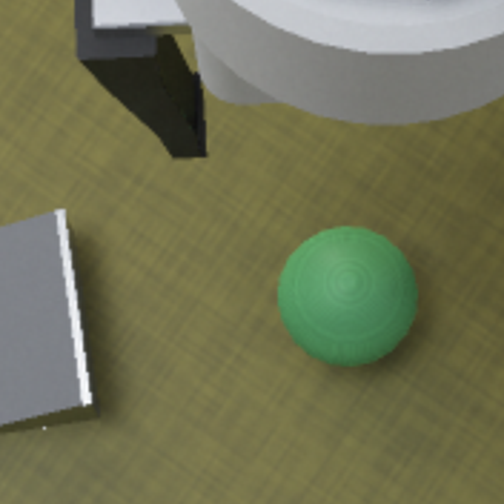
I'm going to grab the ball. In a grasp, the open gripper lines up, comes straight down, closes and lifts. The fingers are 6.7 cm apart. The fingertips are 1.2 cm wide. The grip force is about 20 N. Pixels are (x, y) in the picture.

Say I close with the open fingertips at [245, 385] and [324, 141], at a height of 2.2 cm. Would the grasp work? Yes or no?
No
